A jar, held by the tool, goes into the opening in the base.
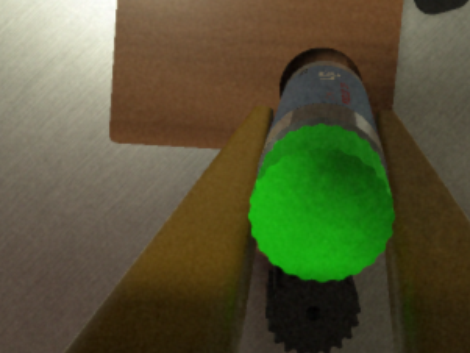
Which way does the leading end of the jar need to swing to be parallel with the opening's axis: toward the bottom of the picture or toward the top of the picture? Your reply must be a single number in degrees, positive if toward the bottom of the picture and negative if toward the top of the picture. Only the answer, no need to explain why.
+5.6

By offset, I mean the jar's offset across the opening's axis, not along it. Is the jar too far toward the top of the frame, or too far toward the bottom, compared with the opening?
Too far toward the bottom

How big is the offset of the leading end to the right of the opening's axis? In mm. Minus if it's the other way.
+0.7

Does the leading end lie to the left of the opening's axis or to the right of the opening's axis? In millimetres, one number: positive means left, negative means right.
-0.7
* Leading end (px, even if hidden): (324, 100)
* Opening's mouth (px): (321, 89)
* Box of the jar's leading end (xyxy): [289, 65, 360, 133]
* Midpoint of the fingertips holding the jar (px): (324, 121)
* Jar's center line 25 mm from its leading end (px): (324, 126)
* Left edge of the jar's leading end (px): (289, 99)
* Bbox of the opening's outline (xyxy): [279, 47, 362, 130]

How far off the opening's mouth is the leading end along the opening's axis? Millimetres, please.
Can't tell exactly when looking along the axis: about 0 to 7 mm. A side view would help.
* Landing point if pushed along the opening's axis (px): (323, 97)
